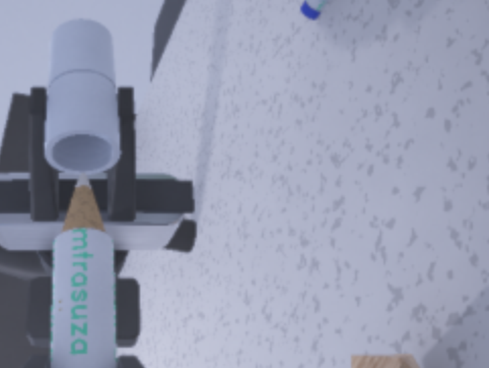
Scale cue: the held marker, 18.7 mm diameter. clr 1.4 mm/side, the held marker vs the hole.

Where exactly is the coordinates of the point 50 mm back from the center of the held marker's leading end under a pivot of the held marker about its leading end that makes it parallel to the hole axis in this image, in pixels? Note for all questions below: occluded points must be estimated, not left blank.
(83, 312)
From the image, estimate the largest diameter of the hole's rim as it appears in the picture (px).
62 px
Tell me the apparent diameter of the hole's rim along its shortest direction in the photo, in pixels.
37 px
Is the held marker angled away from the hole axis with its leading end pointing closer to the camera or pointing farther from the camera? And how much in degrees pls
farther, 3.8°
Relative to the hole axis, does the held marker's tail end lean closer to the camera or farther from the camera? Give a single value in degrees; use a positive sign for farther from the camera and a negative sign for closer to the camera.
-3.8
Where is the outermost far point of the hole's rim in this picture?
(82, 171)
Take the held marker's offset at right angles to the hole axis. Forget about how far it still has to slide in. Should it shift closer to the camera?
Yes
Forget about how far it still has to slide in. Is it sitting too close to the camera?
No
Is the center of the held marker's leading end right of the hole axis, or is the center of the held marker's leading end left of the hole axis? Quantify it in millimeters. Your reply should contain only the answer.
right, 0.2 mm
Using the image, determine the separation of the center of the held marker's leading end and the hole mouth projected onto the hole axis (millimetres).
5.3 mm
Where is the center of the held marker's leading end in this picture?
(83, 174)
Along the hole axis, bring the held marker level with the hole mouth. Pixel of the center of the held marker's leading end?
(83, 161)
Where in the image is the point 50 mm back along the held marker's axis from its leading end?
(83, 308)
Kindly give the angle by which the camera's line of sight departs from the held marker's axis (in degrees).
51.7°
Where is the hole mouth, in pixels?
(82, 153)
